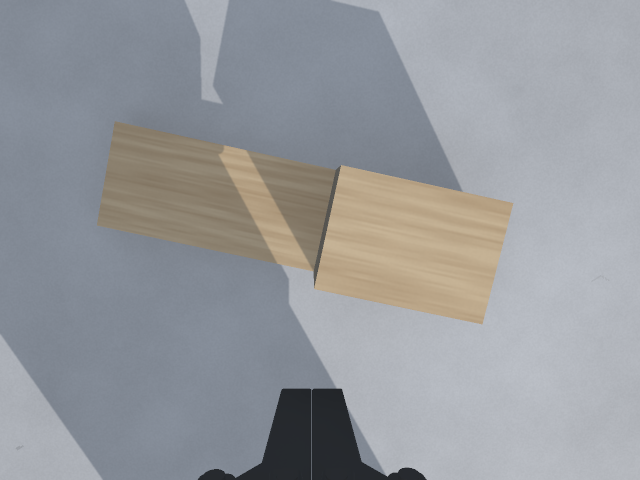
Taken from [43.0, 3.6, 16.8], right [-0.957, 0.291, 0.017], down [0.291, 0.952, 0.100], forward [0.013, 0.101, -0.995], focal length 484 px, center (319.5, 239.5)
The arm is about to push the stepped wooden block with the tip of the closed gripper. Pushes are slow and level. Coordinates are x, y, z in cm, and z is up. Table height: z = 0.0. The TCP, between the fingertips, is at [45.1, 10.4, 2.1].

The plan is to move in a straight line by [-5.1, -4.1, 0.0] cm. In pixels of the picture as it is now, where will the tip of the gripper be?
[431, 247]

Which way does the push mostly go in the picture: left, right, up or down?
up

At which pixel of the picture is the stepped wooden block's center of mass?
[345, 226]

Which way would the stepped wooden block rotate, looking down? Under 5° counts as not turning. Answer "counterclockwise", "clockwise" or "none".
counterclockwise

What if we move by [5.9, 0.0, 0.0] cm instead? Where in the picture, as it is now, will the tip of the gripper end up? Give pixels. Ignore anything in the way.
[134, 469]
